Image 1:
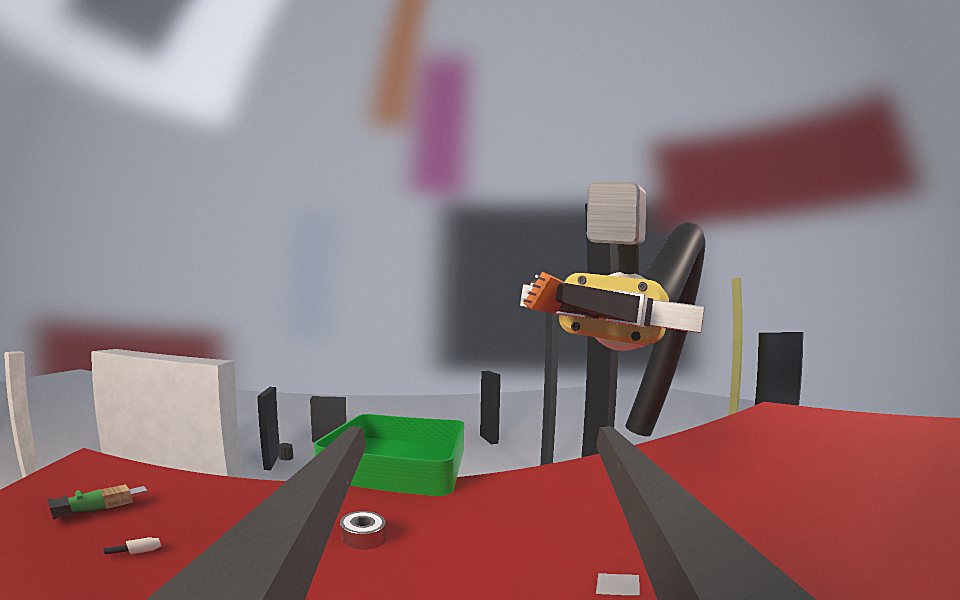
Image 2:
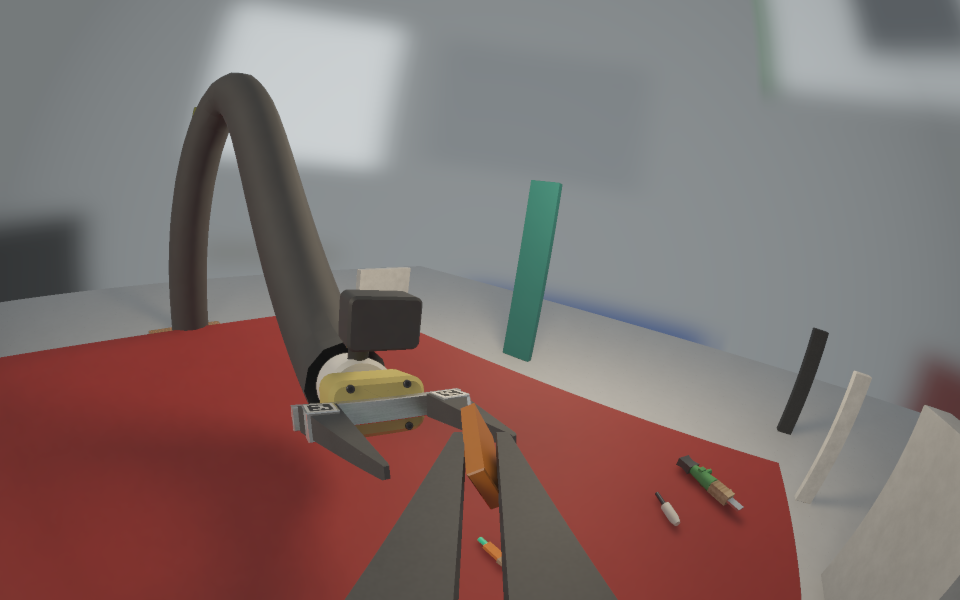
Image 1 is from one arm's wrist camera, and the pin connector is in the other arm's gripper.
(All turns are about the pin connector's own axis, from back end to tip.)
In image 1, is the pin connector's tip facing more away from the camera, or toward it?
toward
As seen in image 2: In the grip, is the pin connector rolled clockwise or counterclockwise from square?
counterclockwise
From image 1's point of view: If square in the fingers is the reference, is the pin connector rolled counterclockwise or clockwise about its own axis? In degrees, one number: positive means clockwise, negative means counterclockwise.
+24
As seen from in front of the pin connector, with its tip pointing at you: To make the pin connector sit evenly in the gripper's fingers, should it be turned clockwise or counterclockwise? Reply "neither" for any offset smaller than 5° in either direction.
counterclockwise
